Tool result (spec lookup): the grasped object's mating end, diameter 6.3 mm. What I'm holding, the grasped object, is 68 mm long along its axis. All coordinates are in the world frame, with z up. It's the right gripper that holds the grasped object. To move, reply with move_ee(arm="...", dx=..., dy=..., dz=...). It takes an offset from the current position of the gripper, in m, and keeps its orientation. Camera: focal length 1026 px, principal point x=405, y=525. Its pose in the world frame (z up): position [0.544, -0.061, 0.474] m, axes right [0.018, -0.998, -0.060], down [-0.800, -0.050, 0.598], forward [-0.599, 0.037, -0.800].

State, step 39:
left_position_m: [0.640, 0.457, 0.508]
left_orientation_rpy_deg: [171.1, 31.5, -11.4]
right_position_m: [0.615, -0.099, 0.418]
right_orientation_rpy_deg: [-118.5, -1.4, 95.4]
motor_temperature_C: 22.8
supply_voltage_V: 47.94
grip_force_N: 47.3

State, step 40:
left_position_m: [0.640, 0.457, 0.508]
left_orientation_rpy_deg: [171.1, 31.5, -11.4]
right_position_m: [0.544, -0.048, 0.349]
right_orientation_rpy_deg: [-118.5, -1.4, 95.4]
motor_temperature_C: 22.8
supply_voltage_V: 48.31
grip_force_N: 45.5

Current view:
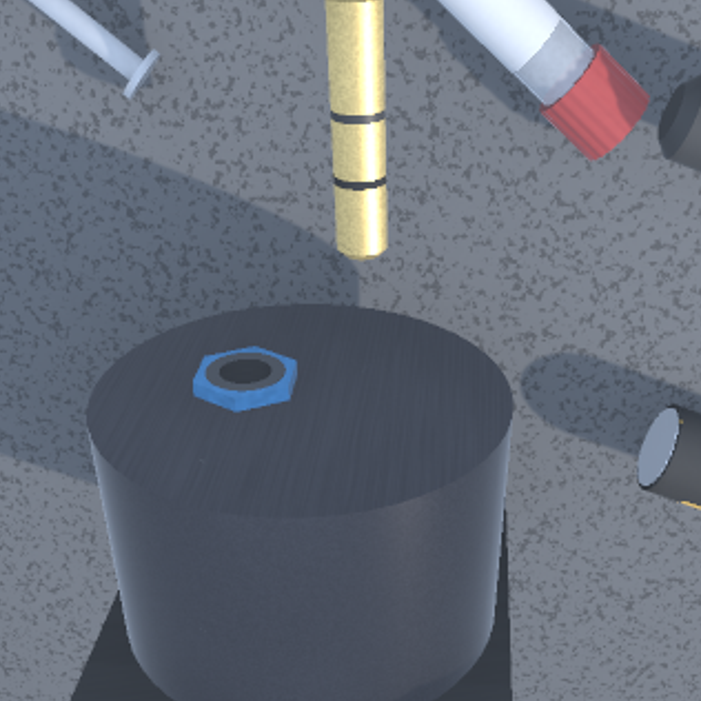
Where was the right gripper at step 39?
[0.615, -0.099, 0.418]

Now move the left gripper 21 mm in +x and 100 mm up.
move_ee(arm="left", dx=0.021, dy=0.000, dz=0.100)

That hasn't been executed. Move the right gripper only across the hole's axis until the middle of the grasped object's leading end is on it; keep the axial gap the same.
move_ee(arm="right", dx=0.000, dy=0.015, dz=0.005)
